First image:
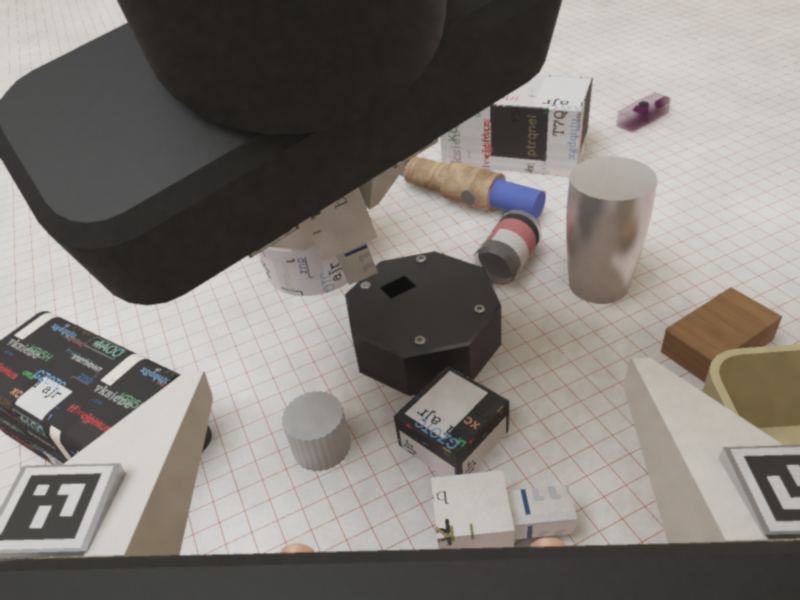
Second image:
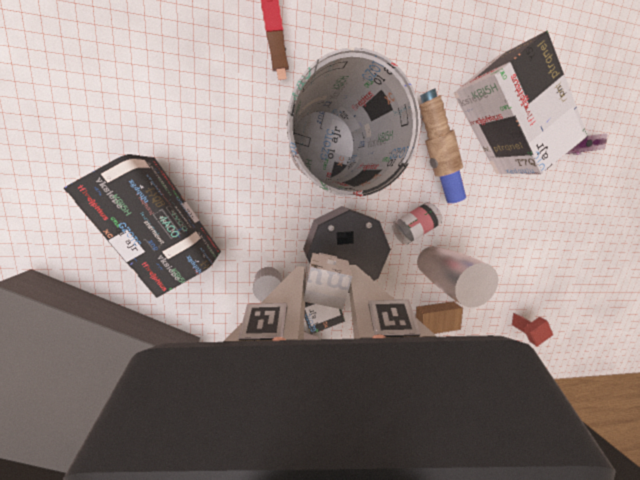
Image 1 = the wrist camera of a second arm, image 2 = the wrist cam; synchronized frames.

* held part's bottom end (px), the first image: [360, 272]
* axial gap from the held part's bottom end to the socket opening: 22.3 mm
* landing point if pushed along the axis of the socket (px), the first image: [368, 315]
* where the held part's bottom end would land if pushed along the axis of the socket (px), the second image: [320, 250]
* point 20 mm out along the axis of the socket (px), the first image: [392, 248]
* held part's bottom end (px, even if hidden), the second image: [326, 260]
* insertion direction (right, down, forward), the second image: [-0.17, -0.24, 0.95]
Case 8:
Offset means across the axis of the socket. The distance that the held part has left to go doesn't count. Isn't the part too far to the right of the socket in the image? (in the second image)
No
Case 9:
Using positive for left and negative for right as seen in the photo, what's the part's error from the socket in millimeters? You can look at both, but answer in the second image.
+18.3 mm
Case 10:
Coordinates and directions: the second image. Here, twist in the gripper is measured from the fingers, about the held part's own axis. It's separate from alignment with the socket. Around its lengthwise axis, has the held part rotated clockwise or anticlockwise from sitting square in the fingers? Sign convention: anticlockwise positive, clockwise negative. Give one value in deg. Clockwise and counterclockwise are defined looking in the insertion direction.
-15
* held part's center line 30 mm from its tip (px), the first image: [334, 211]
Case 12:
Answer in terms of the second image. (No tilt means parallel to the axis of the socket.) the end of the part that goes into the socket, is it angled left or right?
right
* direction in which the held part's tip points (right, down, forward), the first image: [0.26, 0.66, 0.71]
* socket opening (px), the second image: [345, 238]
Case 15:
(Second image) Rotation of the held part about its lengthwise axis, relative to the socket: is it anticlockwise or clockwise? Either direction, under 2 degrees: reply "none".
clockwise
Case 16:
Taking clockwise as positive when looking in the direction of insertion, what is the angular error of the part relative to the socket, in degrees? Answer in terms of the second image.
15°
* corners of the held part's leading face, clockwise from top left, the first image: [344, 271], [371, 260], [377, 273], [350, 285]
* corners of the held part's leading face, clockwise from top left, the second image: [319, 252], [336, 256], [333, 268], [316, 264]
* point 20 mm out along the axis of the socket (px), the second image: [353, 245]
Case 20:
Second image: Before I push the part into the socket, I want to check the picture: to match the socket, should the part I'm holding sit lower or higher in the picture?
higher
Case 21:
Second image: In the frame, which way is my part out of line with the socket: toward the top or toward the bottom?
bottom
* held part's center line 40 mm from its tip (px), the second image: [327, 287]
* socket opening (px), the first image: [397, 286]
